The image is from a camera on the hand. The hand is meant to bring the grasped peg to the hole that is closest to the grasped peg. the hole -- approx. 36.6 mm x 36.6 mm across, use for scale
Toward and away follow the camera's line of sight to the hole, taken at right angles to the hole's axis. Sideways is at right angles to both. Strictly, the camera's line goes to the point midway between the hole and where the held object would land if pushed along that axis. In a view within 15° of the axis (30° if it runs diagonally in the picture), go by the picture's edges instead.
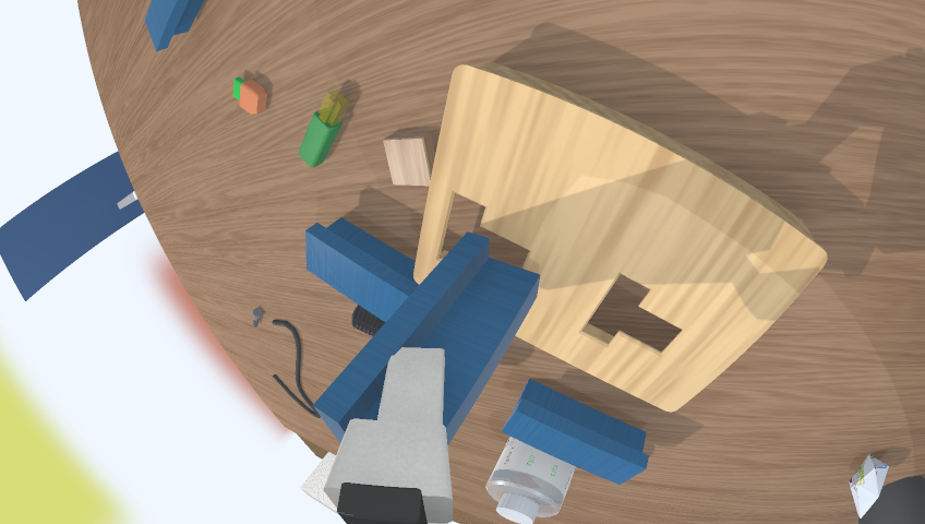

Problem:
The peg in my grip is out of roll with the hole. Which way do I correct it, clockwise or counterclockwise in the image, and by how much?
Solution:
Clockwise, by 13°.
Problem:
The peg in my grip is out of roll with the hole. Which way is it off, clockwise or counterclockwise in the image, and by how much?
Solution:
Counterclockwise, by 13°.
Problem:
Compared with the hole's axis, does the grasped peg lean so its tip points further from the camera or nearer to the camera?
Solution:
nearer
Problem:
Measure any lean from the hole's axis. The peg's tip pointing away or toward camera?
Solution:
toward
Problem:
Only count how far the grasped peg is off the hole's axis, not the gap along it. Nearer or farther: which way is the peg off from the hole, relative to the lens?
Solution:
Farther
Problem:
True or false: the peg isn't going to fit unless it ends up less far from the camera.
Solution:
True
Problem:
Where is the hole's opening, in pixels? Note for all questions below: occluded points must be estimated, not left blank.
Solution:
x=483, y=247
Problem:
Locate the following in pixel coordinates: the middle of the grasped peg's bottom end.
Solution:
x=502, y=273
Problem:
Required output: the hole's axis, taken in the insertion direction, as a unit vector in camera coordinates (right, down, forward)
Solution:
[0.44, -0.54, 0.72]
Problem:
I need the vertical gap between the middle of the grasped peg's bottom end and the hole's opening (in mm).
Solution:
3 mm
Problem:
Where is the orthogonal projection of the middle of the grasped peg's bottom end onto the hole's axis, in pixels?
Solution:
x=479, y=251
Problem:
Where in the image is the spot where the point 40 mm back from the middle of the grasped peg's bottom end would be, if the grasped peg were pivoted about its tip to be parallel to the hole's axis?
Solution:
x=459, y=338
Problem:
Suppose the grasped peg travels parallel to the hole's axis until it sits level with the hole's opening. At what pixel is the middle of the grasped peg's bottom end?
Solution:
x=505, y=269
